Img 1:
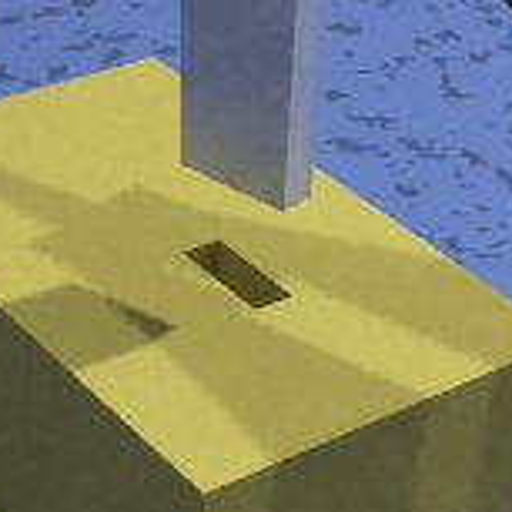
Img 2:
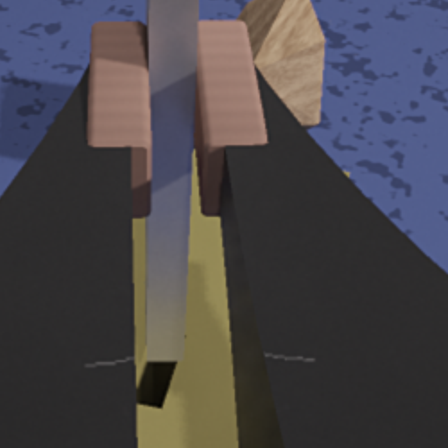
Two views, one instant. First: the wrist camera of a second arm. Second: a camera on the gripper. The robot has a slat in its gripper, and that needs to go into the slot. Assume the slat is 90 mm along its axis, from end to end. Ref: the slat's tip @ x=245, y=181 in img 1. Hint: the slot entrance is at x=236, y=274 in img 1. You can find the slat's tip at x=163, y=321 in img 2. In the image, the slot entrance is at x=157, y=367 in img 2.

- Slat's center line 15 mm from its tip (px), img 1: x=249, y=66
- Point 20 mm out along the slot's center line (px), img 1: x=236, y=132
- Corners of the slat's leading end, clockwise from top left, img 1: x=179, y=165, x=208, y=150, x=311, y=196, x=283, y=213
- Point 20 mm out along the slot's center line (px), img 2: x=156, y=291
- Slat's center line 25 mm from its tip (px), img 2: x=165, y=216
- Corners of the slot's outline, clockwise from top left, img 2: x=152, y=328, x=186, y=335, x=162, y=409, x=126, y=402
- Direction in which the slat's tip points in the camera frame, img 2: [-0.01, 0.84, 0.55]
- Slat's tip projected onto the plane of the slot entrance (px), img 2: x=163, y=369
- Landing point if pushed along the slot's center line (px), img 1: x=245, y=272
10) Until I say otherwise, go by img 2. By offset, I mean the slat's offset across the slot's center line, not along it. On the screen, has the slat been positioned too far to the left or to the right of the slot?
It has been positioned too far to the right.
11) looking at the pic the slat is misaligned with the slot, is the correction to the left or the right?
to the left
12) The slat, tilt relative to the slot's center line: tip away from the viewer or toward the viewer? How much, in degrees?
2° away
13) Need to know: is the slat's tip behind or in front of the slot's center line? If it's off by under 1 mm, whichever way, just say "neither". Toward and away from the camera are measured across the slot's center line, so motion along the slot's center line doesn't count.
neither
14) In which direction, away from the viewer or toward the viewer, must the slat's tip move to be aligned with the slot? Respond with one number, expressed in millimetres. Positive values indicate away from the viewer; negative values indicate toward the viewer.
+0.5
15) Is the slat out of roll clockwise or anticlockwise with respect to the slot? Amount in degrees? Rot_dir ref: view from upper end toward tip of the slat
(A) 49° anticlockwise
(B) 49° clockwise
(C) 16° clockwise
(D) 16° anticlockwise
D
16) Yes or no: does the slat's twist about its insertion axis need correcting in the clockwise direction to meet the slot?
Yes
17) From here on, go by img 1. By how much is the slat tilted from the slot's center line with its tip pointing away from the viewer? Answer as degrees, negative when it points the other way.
0
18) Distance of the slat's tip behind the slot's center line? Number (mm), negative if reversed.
+0.6
